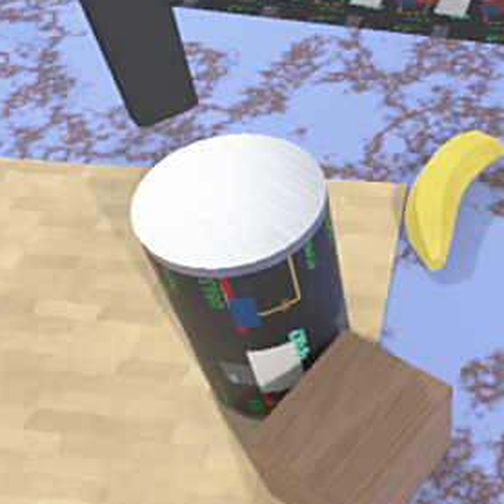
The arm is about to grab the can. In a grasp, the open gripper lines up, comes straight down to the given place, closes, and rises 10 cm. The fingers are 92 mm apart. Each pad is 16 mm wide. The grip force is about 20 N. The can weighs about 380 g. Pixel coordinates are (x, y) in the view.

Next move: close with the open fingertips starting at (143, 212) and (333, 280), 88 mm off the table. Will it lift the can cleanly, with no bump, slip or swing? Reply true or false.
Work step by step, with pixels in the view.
Way in: clear.
The fingers overlap it by 22 mm from their tips.
Width at the pads: 73 mm
Once gripped, the pads press on it head-on.
Weight: about 380 g
Center of mass: (258, 287), 6 mm horizontally from the middle of where it's gripped
The pads can hold that.
Answer: true
